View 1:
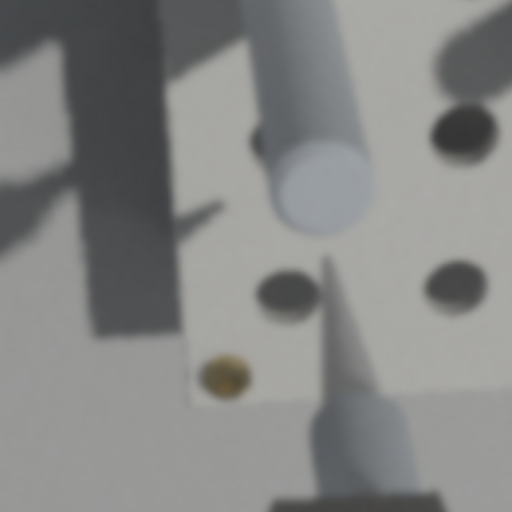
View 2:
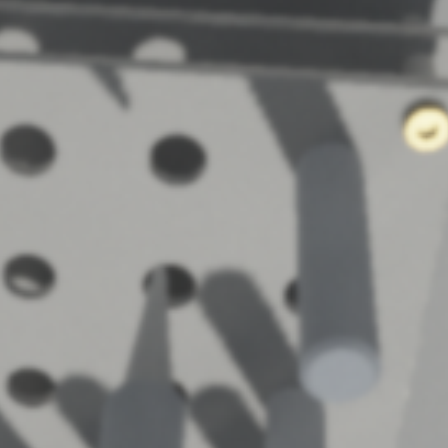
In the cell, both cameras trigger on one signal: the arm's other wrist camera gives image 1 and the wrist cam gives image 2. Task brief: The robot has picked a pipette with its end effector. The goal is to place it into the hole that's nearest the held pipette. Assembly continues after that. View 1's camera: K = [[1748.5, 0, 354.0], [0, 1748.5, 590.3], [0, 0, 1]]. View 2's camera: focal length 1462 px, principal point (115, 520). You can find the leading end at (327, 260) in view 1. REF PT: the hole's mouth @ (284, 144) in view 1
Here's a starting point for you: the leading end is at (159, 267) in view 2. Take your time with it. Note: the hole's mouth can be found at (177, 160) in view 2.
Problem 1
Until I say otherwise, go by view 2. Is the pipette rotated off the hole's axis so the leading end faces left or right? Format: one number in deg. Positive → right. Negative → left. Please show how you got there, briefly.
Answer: Leading end at (159, 267)
30 mm back along its center line: (146, 407)
If it were straight, that would be at (146, 407)
The difference has a component of 0.0 px left
At about 8.31 px/mm, that's 0.0 / 8.31 = 0.0 mm
Its tail end leans asin(0.0 / 30) = 0° that way
So: 0
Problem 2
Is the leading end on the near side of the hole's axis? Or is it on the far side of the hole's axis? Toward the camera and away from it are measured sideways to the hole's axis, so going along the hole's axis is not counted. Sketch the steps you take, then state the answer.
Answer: View 2: leading end at (159, 267), hole at (177, 160)
View 1: leading end at (327, 260), hole at (284, 144)
Let g be the gap along the axis, d the offset away from view 2's camera, and s the offset to the right in view 2
s ≈ -1.1 mm
In view 2 it looks 14.2 mm out along the axis: 0.49 g + 0.87 d = 14.2
In view 1 it looks 2.7 mm across the axis (right is positive): 0.99 d + 0.15 s = 2.7
Solving: g = 23.8 mm, d = 2.9 mm
So: Far side
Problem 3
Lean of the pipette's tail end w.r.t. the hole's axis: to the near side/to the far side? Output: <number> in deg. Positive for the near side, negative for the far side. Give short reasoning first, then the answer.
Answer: Leading end at (159, 267)
30 mm back along its center line: (146, 407)
If it were straight, that would be at (146, 407)
The difference has a component of 0.0 px to the near side
At about 6.48 px/mm, that's 0.0 / 6.48 = 0.0 mm
Its tail end leans asin(0.0 / 30) = 0° that way
So: 0
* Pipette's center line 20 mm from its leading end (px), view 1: (346, 366)
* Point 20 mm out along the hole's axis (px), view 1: (299, 234)
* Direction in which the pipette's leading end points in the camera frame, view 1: [-0.11, -0.69, 0.72]
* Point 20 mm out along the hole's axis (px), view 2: (170, 235)
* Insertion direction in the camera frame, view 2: [0.08, -0.68, 0.72]
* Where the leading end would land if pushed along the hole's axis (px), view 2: (168, 177)
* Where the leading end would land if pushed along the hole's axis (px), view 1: (307, 152)
